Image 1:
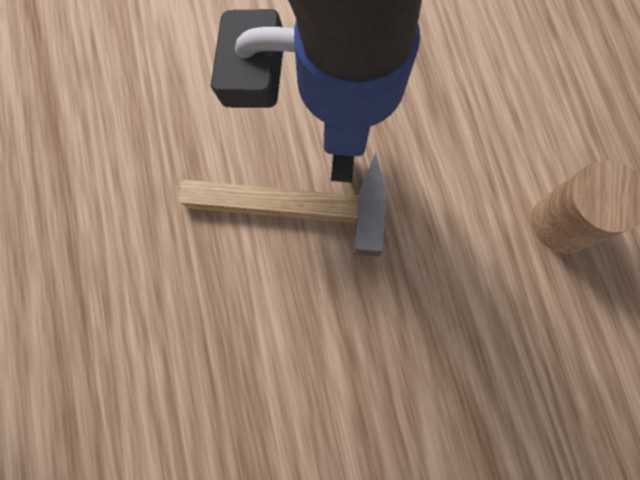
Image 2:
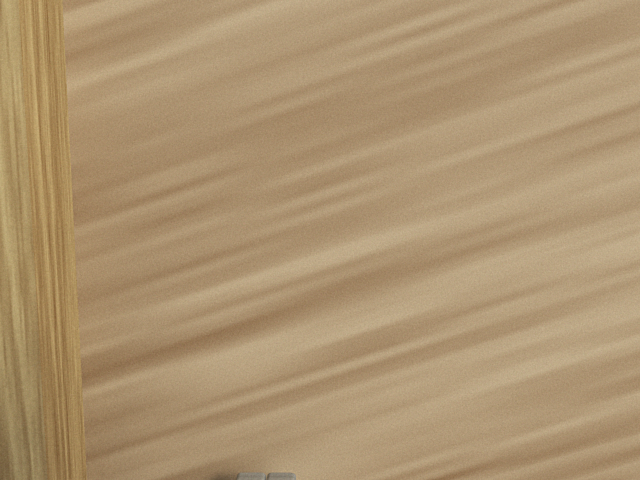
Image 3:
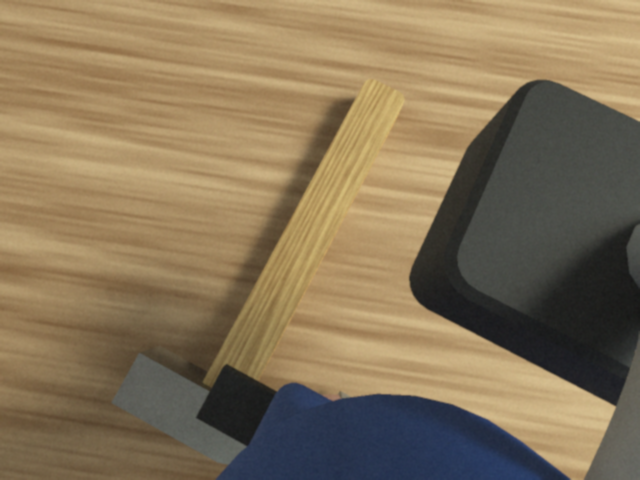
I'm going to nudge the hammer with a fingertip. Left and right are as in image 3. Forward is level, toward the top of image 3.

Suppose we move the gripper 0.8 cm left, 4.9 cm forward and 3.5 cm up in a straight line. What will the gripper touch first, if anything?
Nothing
